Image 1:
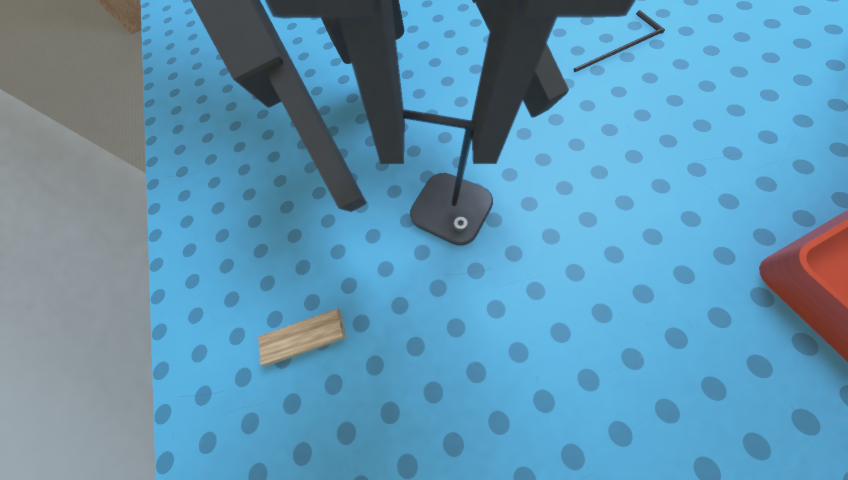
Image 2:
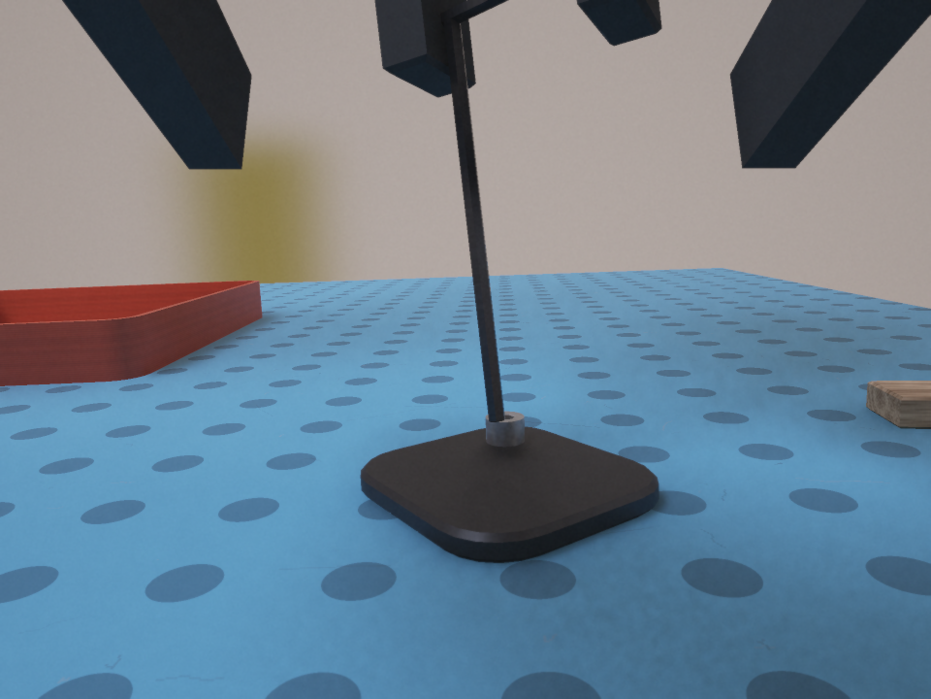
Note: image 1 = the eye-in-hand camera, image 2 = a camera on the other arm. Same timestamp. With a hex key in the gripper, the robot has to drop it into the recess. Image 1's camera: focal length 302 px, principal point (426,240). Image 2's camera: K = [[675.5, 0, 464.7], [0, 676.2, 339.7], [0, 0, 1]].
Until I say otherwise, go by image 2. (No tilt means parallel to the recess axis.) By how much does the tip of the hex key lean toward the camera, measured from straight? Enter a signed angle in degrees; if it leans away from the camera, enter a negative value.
8.1°

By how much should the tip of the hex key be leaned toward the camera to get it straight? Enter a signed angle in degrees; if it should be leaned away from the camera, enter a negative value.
-8.1°

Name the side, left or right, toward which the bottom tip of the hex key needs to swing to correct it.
left

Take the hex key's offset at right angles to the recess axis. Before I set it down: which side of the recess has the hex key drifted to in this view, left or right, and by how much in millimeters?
Left, 1.4 millimeters

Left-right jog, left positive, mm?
-1.4 mm

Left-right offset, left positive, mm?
1.4 mm

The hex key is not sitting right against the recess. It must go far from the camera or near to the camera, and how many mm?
Far from the camera, by 11.5 mm.

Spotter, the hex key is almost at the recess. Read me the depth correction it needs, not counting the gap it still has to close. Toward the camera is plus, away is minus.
-11.5 mm

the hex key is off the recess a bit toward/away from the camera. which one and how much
toward, 11.5 mm
